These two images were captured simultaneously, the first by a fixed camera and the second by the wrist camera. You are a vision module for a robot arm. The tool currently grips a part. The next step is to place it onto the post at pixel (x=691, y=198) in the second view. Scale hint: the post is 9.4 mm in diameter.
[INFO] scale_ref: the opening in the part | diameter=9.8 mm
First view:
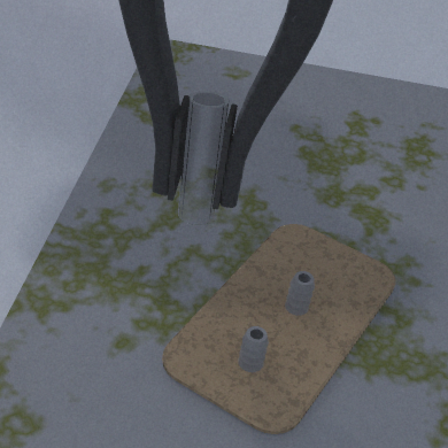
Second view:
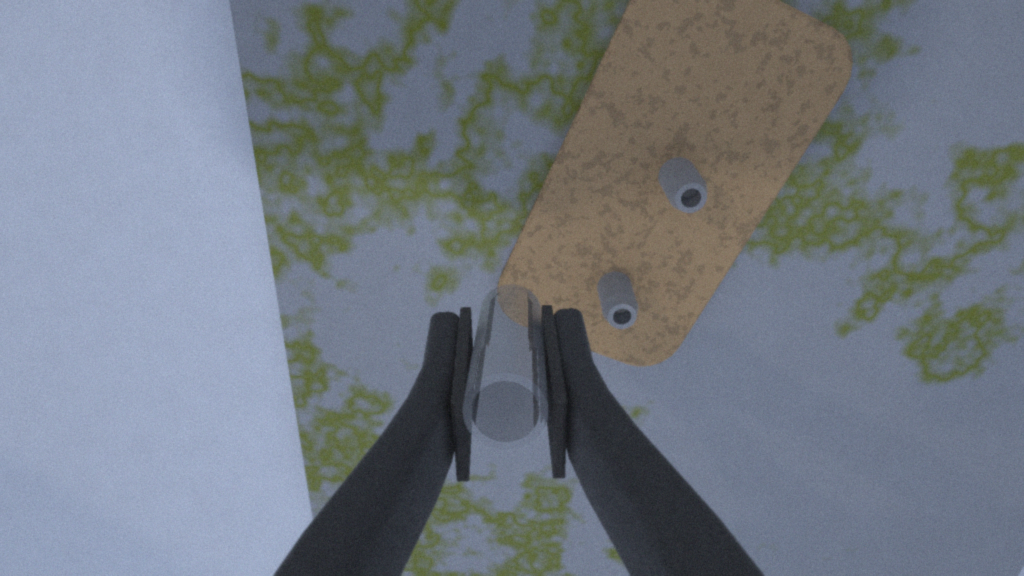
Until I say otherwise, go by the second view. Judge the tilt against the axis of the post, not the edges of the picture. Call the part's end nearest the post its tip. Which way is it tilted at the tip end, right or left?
left
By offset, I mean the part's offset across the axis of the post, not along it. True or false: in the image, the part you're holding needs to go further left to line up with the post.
False
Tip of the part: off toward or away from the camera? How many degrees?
Away, 10°
